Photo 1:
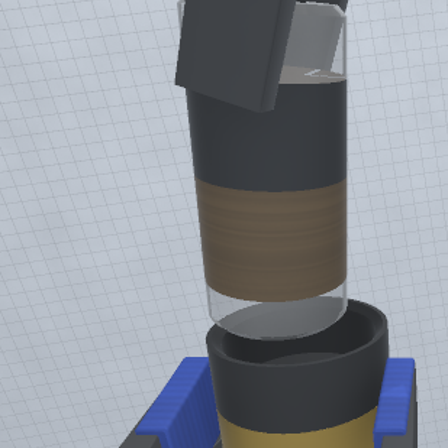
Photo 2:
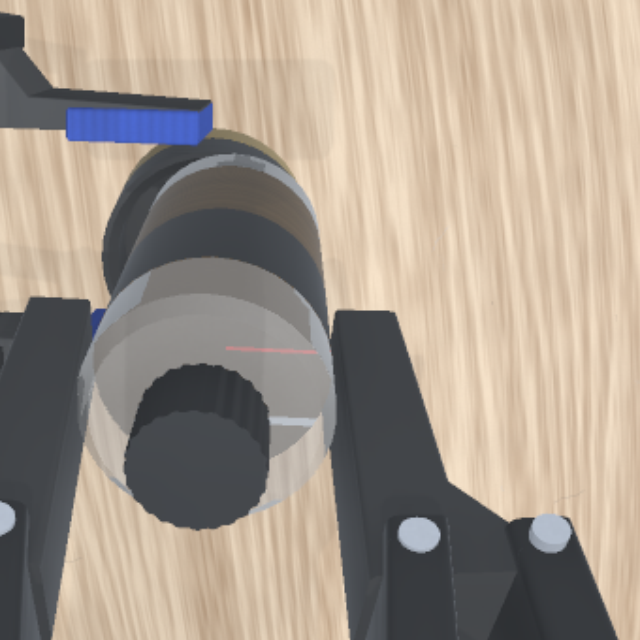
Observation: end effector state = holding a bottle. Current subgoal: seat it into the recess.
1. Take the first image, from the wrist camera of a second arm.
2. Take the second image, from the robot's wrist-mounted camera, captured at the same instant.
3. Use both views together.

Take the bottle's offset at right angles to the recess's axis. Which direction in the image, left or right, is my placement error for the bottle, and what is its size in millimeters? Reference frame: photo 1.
Left, 4.5 mm

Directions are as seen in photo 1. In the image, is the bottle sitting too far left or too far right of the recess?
Left

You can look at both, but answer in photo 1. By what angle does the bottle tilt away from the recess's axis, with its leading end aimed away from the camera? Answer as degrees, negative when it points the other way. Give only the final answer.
+5

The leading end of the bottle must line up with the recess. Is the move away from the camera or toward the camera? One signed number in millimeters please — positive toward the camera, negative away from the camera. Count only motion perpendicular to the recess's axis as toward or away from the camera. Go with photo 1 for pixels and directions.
+6.0

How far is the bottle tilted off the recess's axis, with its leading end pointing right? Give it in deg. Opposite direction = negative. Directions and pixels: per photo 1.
-3

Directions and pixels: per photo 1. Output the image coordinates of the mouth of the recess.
(299, 327)

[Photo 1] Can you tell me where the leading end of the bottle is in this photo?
(279, 312)

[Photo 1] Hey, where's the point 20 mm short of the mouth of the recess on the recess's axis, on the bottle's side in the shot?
(291, 252)

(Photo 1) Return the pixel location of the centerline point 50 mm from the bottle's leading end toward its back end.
(270, 116)

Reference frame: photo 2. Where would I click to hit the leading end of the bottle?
(233, 234)

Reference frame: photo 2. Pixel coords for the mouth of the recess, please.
(210, 259)

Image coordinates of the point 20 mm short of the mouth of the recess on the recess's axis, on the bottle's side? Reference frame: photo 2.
(209, 289)

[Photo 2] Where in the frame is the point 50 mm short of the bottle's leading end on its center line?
(216, 341)

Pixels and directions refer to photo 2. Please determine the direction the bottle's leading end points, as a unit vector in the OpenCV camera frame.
[0.05, -0.28, 0.96]

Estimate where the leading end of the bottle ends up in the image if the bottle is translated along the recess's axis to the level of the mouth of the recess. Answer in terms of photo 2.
(232, 231)

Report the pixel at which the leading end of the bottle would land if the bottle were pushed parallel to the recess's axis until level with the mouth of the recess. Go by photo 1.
(280, 320)
